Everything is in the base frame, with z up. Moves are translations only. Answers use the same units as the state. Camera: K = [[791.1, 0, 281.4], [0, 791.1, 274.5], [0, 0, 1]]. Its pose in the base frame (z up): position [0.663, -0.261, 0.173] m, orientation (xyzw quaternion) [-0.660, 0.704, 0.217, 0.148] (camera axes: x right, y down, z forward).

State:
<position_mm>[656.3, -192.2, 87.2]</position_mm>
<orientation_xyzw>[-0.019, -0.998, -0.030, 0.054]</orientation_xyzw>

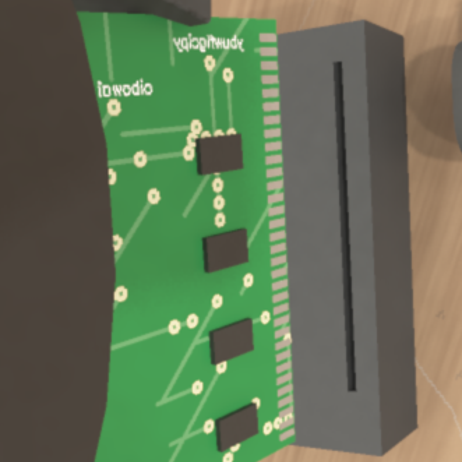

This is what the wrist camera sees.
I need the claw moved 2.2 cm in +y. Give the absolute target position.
[656.3, -170.2, 87.2]
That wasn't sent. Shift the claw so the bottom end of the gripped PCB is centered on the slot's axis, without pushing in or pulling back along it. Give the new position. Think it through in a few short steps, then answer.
Now at [656.3, -192.2, 87.2]
Move by [0.2, 7.8, 0.0]
x: 656.3 + 0.2 = 656.5
y: -192.2 + 7.8 = -184.4
z: 87.2 + 0.0 = 87.2
=> [656.5, -184.4, 87.2]
